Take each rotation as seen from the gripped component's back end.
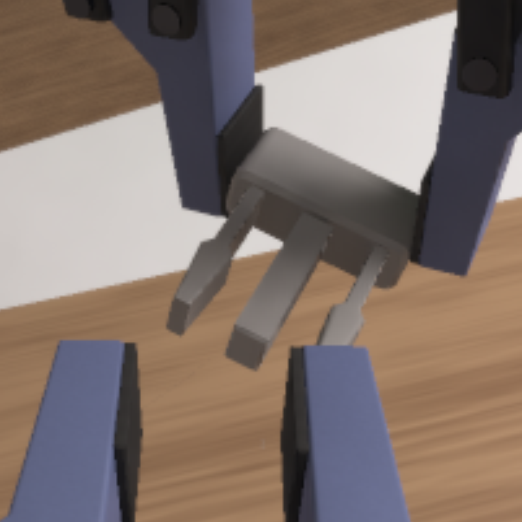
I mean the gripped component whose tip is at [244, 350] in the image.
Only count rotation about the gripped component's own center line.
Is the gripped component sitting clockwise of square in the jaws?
no

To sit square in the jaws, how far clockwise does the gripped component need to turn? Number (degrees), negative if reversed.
+16
